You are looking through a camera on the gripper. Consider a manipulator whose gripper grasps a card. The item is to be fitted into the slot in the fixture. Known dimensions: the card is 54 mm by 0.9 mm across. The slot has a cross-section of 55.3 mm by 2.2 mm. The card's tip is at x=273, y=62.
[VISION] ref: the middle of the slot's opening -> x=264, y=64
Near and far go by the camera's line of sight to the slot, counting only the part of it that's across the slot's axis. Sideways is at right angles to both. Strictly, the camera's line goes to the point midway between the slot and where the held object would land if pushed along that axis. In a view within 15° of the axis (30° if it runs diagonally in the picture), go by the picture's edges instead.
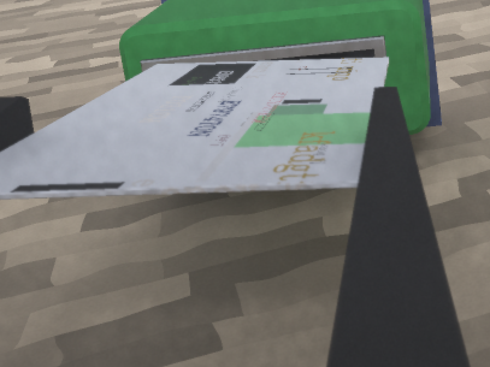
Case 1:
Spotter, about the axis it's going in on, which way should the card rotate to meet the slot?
Counterclockwise
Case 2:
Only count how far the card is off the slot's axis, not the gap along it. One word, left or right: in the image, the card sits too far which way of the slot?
right
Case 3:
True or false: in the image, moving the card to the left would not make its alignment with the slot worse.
True
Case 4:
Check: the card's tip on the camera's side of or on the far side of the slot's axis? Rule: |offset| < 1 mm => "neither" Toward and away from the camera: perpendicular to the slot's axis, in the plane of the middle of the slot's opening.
Camera's side
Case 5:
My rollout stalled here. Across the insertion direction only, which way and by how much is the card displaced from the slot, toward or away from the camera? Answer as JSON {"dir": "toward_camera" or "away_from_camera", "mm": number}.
{"dir": "toward_camera", "mm": 5.8}
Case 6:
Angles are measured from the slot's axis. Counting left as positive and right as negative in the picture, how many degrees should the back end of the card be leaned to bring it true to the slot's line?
-4°
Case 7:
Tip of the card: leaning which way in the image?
Right
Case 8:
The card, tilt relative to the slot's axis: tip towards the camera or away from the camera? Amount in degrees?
Away, 7°
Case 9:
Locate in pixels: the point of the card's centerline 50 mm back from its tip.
x=219, y=117
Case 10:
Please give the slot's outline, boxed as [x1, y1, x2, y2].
[153, 48, 374, 79]
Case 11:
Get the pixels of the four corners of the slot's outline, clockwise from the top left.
x=153, y=71, x=373, y=48, x=374, y=57, x=154, y=79
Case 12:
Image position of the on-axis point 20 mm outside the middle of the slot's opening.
x=246, y=92
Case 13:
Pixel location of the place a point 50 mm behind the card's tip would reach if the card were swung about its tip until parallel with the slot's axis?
x=219, y=154
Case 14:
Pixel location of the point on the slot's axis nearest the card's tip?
x=254, y=78
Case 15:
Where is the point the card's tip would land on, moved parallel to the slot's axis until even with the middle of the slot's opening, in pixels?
x=281, y=48
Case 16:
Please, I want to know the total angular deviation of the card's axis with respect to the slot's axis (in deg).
8°
